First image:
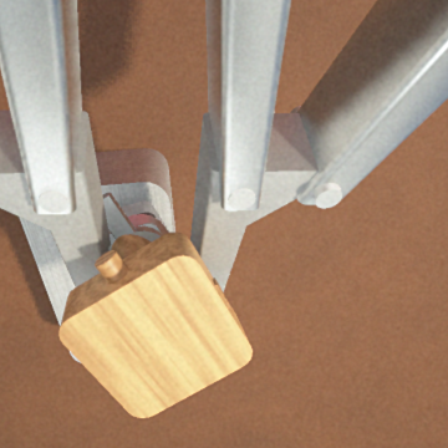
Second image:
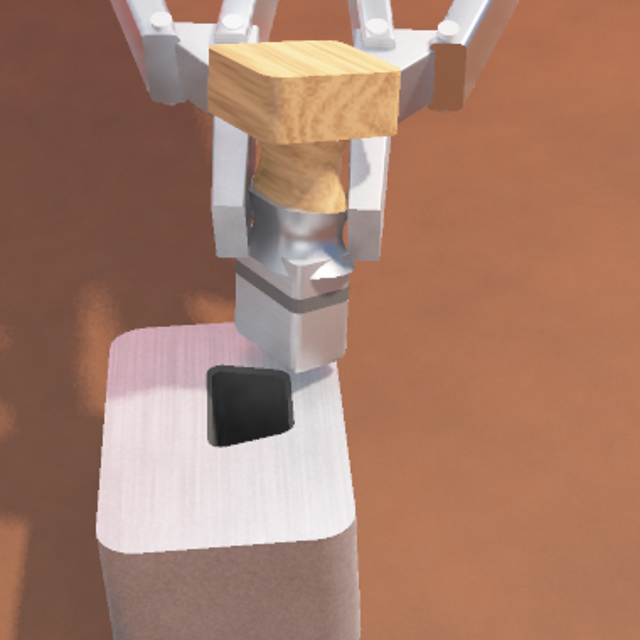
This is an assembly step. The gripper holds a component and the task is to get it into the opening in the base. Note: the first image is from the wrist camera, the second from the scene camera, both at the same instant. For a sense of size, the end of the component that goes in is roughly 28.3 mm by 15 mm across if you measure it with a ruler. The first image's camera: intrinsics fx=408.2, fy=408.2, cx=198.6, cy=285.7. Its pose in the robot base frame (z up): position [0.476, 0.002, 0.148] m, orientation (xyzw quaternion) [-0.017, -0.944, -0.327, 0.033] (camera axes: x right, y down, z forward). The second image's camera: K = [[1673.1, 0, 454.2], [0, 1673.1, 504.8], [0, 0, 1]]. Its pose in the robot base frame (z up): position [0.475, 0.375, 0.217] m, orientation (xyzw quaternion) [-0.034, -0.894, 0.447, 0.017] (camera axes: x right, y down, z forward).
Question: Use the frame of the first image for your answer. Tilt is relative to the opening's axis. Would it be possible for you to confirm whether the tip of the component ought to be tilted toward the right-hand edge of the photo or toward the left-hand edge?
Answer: It ought to be tilted toward the right-hand edge.

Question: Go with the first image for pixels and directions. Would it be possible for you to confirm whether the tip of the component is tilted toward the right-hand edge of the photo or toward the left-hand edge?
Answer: It is tilted toward the left-hand edge.

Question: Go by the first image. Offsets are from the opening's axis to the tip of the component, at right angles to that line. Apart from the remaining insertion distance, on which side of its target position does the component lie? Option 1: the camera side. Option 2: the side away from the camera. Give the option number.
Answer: 1

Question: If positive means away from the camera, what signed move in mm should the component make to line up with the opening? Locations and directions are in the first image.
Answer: +17.0 mm

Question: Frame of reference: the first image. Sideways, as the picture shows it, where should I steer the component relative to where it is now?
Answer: Further left

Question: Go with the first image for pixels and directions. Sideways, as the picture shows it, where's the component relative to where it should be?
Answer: Too far right

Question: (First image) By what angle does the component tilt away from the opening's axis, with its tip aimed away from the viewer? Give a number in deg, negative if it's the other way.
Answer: 11

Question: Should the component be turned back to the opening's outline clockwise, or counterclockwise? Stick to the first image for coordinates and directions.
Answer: clockwise
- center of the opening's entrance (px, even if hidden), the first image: (125, 271)
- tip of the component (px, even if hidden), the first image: (146, 237)
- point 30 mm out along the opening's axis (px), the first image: (118, 330)
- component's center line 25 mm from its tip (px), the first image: (150, 269)
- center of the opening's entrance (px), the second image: (249, 402)
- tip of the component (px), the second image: (293, 346)
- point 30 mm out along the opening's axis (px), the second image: (238, 272)
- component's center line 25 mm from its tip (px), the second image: (297, 231)
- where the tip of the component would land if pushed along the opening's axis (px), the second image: (294, 360)
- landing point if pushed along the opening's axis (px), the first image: (146, 231)

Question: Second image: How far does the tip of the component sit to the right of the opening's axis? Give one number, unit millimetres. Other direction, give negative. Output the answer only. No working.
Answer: 9.8
